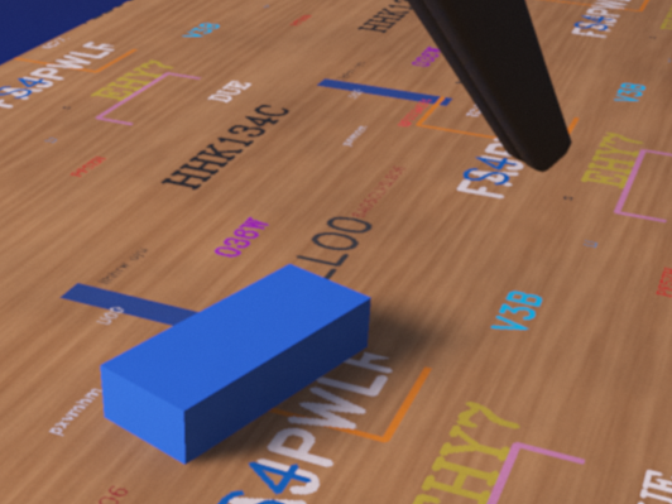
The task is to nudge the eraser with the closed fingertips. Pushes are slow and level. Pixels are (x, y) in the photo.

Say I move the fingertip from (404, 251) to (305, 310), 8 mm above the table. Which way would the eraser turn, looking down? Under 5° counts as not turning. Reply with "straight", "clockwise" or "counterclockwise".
straight
